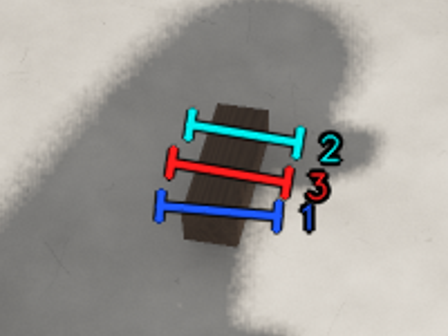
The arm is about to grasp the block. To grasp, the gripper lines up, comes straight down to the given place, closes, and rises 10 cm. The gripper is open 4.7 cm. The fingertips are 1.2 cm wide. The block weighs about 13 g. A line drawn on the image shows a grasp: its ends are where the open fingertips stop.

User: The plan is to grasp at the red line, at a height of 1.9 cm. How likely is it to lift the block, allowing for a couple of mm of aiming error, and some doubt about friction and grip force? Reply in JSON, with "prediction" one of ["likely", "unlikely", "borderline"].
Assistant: {"prediction": "unlikely"}
